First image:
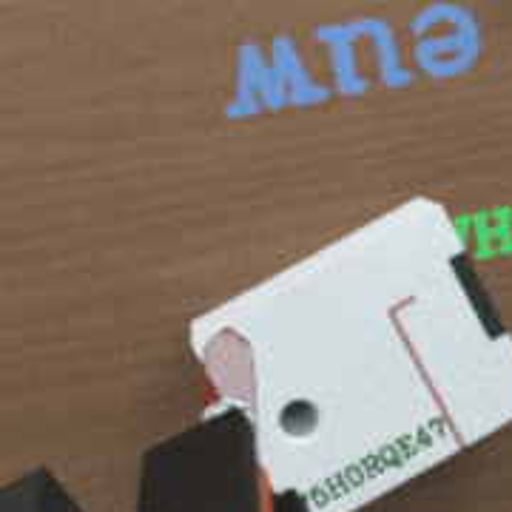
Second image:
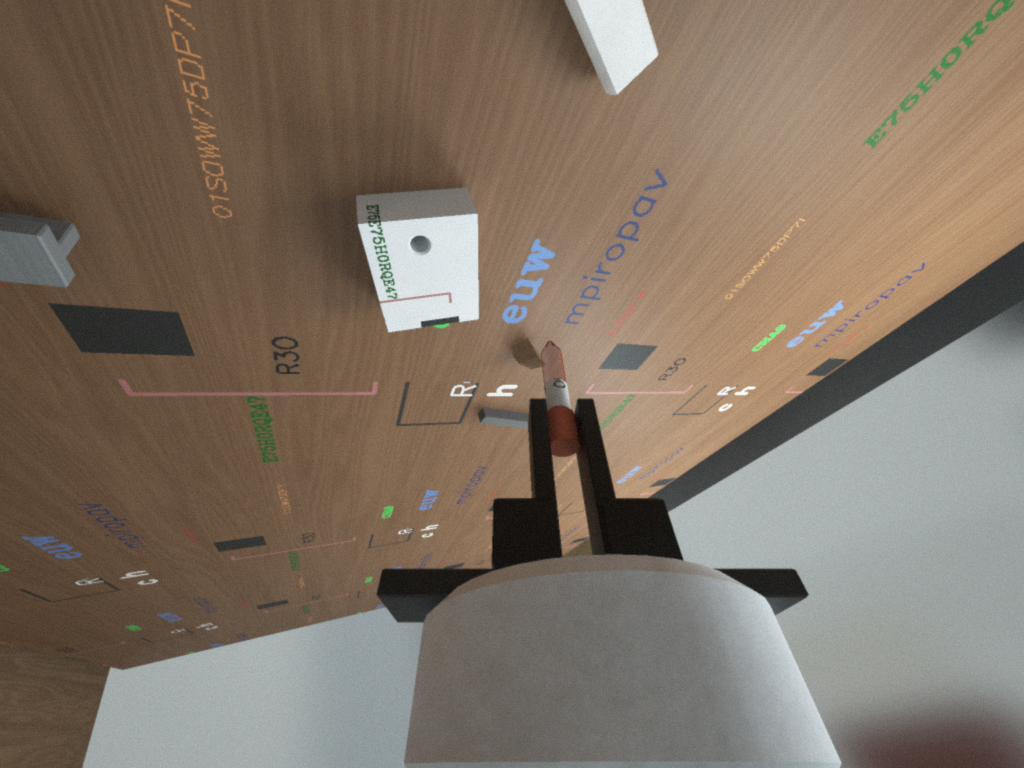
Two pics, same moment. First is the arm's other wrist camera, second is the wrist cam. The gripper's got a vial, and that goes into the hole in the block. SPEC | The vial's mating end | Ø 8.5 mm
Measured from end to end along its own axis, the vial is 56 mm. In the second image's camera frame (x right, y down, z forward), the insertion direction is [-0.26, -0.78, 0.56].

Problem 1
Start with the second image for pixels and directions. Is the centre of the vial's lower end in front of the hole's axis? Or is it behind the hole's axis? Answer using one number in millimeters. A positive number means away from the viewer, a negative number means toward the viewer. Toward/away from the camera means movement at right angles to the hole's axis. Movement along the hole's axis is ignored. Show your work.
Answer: The second image: leading end at [549, 342], hole at [420, 245]
The first image: leading end at [227, 332], hole at [299, 420]
Let g be the gap along the axis, d the offset away from the second image's camera, and s the offset to the right in the second image
s ≈ 42.9 mm
In the second image it looks 46.6 mm out along the axis: 0.54 g + 0.83 d - 0.16 s = 46.6
In the first image it looks -7.0 mm across the axis (right is positive): 0.91 d - 0.42 s = -7.0
Solving: g = 80.4 mm, d = 12.1 mm
=> 12.1
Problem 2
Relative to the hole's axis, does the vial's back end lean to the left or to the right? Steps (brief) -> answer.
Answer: Leading end at [549, 342]
50 mm back along its center line: [561, 434]
If it were straight, that would be at [595, 443]
The difference has a component of 31.9 px to the left
At about 2.91 px/mm, that's 31.9 / 2.91 = 11.0 mm
Its back end leans asin(11.0 / 50) = 13° that way, so its leading end points to the right
=> Left
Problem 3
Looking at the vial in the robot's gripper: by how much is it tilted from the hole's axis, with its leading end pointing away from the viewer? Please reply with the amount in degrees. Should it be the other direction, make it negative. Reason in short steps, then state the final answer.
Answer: If it were straight, the vial would be seen about 52° from end-on
It's seen about 38° from end-on
Its back end leans 52 - 38 = 14° toward the viewer, so its leading end points away from the viewer
=> 14
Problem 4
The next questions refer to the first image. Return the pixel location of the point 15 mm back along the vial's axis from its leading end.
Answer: [229, 378]
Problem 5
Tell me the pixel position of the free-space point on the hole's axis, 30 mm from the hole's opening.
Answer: [312, 458]
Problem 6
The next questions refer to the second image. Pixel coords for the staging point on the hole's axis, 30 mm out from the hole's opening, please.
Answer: [428, 280]
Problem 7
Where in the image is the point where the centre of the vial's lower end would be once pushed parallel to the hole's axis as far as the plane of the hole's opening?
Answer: [501, 238]
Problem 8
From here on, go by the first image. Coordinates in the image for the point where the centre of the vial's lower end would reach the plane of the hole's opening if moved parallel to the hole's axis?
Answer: [218, 268]
